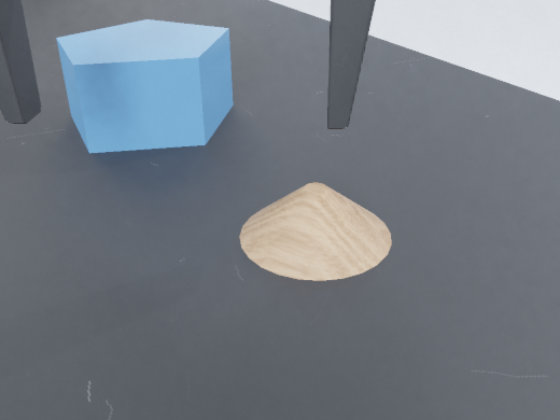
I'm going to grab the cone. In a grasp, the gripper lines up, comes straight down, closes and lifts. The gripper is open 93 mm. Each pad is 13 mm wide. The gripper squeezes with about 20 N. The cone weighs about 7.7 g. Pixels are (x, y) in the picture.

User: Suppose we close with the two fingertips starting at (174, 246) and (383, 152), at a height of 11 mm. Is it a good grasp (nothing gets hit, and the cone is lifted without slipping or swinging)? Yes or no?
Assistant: No
